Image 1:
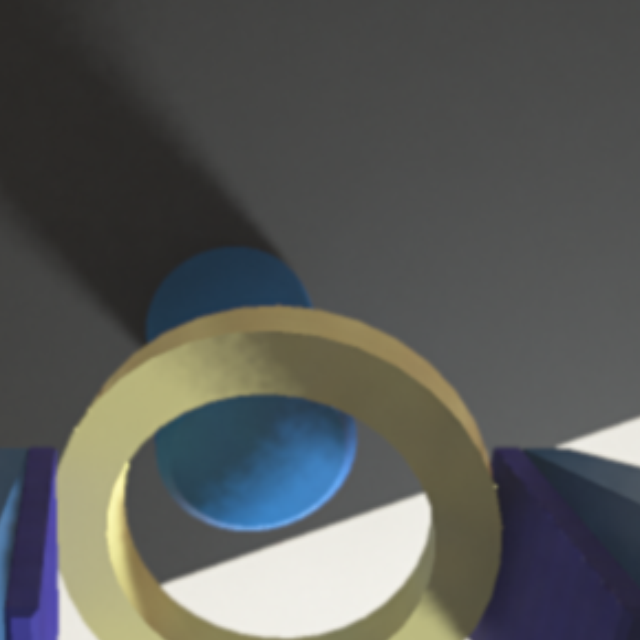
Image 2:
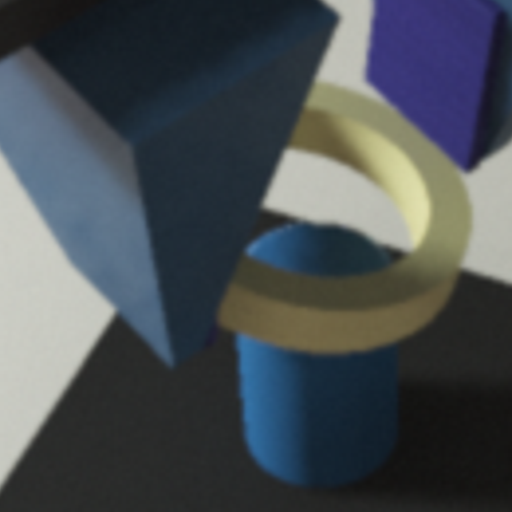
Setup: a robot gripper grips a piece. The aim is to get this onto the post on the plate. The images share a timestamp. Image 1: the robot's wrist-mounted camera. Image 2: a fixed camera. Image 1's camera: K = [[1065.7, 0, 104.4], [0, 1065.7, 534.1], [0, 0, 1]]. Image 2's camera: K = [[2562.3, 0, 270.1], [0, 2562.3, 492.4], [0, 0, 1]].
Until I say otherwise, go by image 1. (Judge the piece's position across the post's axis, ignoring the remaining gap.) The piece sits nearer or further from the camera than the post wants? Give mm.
Further, 2 mm.
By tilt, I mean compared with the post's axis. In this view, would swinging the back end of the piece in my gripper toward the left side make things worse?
Yes
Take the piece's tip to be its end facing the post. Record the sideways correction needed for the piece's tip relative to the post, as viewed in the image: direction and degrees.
Left, 10.2°
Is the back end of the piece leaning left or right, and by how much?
Left, 10.2°
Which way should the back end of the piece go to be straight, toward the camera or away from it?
Away from the camera, by 10.4°.
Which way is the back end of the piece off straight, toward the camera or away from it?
Toward the camera, by 10.4°.
